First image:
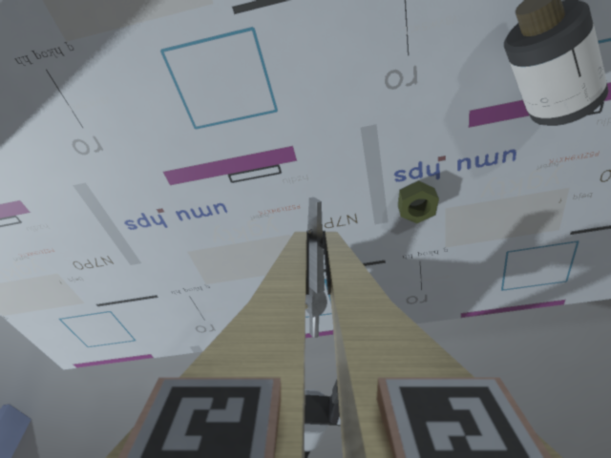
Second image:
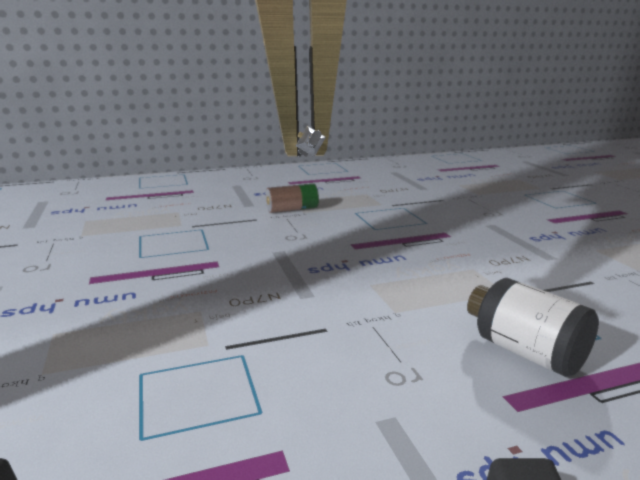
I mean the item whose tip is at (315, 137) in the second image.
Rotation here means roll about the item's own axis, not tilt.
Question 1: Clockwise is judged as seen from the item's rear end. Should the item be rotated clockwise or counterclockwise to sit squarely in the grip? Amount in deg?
Clockwise, 32 degrees

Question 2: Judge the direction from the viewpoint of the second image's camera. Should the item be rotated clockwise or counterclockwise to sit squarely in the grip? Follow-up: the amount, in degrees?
Counterclockwise, 32 degrees

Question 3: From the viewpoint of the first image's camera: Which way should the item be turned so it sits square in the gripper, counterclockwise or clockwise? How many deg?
Clockwise, 32 degrees
